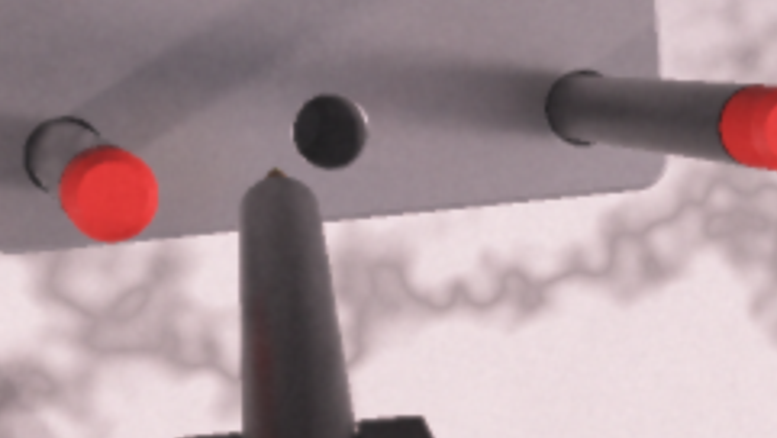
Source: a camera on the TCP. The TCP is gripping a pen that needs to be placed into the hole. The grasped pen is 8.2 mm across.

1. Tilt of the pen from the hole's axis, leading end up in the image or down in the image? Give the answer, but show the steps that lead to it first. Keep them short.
Leading end at [275, 170]
50 mm back along its center line: [289, 324]
If it were straight, that would be at [374, 208]
The difference has a component of 115.9 px down in the image
At about 12.04 px/mm, that's 115.9 / 12.04 = 9.6 mm
Its rear end leans asin(9.6 / 50) = 11° that way, so its leading end points up in the image
Answer: Up
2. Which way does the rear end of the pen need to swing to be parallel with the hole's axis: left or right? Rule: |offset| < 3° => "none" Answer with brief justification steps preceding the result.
Leading end at [275, 170]
50 mm back along its center line: [289, 324]
If it were straight, that would be at [374, 208]
The difference has a component of 82.1 px left
At about 11.86 px/mm, that's 82.1 / 11.86 = 6.9 mm
Its rear end leans asin(6.9 / 50) = 8° that way, so its leading end points right
Answer: Right
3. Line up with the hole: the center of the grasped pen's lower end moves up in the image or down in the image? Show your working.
Leading end at [275, 170], hole at [330, 131]
Gap along the axis ≈ 29.1 mm
Pushed straight in, it lands at [235, 155]
Its miss has a component of 23.4 px down in the image
Scale that way ≈ 8.29 px/mm
Offset = 23.4 / 8.29 = 2.8 mm
Answer: Up
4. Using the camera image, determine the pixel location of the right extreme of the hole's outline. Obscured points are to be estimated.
[366, 131]
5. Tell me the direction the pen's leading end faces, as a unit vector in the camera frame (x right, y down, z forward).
[-0.05, -0.22, 0.97]
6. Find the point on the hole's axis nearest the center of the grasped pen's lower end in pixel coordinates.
[381, 143]
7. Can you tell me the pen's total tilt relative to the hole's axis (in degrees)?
14
